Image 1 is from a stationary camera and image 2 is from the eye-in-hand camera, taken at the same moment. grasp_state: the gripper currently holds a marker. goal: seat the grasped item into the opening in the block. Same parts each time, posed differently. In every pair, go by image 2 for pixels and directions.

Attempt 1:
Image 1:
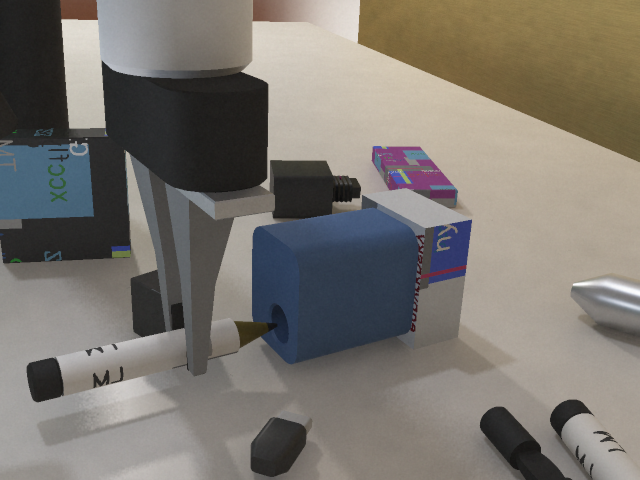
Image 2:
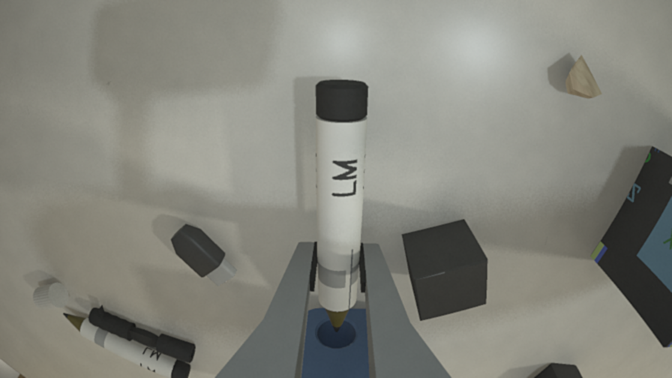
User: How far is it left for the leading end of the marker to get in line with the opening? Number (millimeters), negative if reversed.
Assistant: 0
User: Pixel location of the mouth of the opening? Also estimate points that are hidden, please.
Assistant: [336, 331]
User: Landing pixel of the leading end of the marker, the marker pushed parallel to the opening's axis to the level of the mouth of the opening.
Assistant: [336, 331]
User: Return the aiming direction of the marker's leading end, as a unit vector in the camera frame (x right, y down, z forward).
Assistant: [-0.01, 0.91, 0.42]
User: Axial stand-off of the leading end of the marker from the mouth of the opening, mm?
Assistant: 1 mm

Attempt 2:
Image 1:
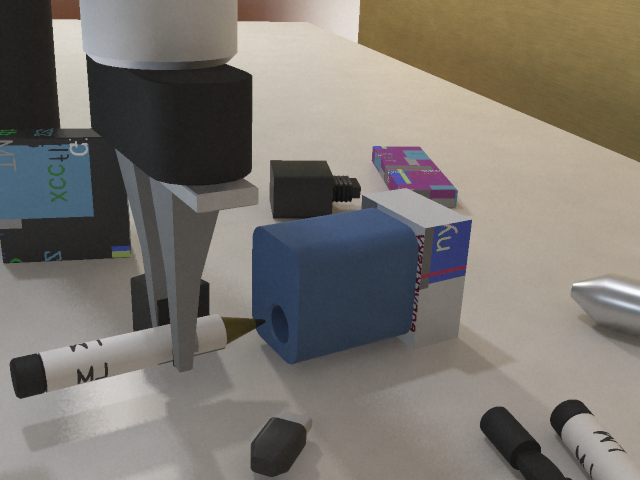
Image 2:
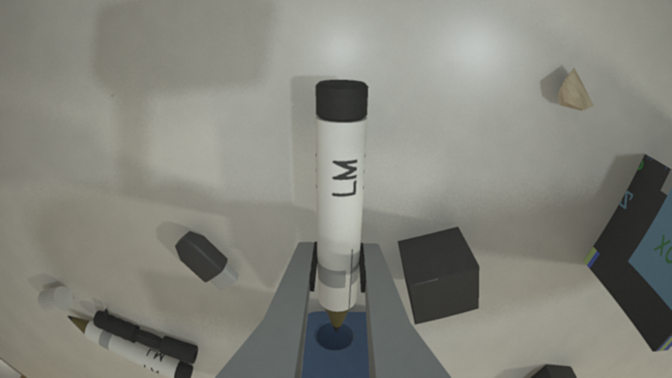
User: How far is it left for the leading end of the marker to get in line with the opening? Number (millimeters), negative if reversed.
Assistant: 1
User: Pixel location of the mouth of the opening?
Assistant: [335, 334]
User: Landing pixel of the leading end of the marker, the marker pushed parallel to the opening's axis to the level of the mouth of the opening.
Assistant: [336, 339]
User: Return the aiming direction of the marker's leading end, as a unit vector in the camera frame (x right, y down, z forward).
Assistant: [-0.01, 0.91, 0.42]
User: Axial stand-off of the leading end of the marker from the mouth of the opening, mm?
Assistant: 6 mm

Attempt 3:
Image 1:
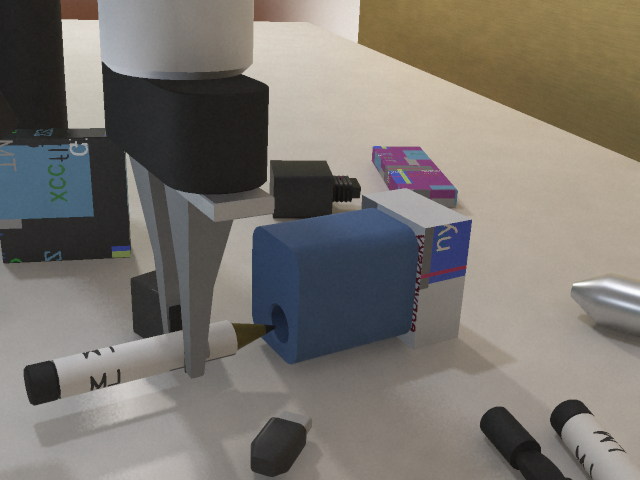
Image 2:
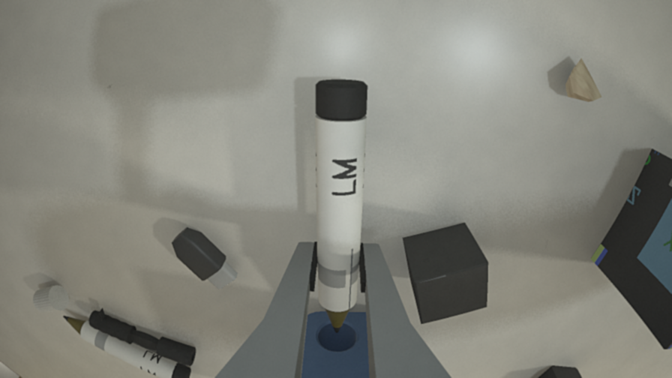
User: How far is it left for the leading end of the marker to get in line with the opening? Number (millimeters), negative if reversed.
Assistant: 0
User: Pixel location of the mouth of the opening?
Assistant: [337, 335]
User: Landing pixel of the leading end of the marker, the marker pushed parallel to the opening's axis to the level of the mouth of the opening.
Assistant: [336, 334]
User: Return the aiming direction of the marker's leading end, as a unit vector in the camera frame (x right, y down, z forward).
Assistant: [-0.01, 0.91, 0.41]
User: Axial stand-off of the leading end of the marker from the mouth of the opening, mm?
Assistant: 2 mm

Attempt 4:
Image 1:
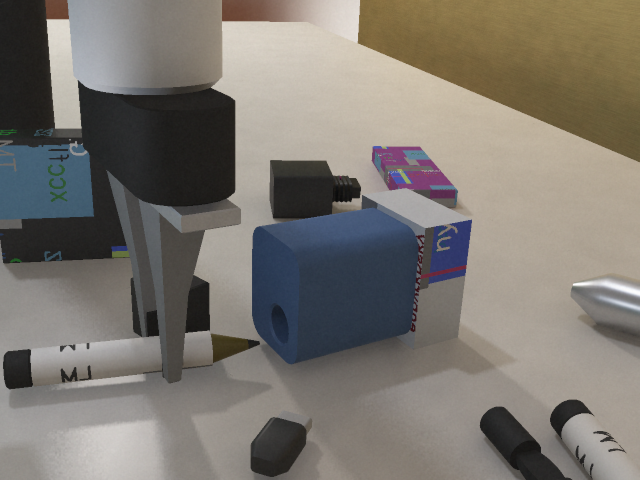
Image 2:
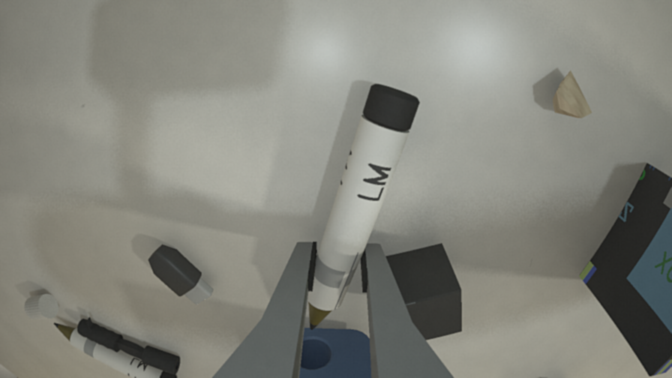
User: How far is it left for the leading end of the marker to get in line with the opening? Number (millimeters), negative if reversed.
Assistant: 0
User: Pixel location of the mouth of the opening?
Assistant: [312, 352]
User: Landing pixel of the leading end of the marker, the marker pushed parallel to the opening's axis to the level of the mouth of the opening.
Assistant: [312, 341]
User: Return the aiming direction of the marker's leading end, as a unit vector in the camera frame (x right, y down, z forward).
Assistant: [-0.27, 0.88, 0.40]
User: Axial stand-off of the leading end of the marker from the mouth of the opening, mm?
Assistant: 9 mm

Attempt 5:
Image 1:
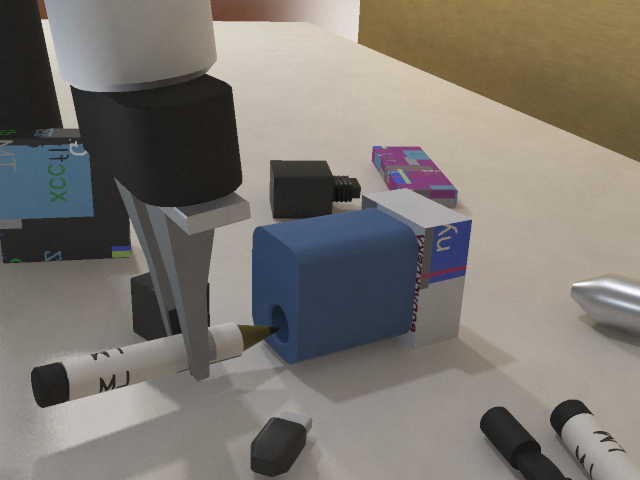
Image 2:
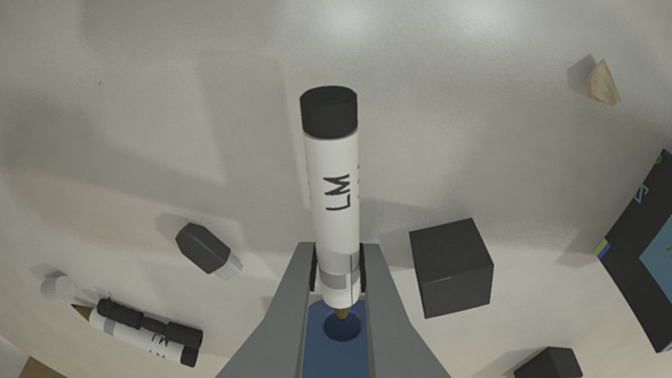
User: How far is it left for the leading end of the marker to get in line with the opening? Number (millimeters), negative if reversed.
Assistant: 0
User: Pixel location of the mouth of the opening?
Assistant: [342, 324]
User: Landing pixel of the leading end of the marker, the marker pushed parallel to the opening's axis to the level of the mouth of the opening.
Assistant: [342, 321]
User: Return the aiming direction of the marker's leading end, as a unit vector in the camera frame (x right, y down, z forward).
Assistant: [0.05, 0.84, 0.55]
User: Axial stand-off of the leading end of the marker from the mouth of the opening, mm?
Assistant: 0 mm
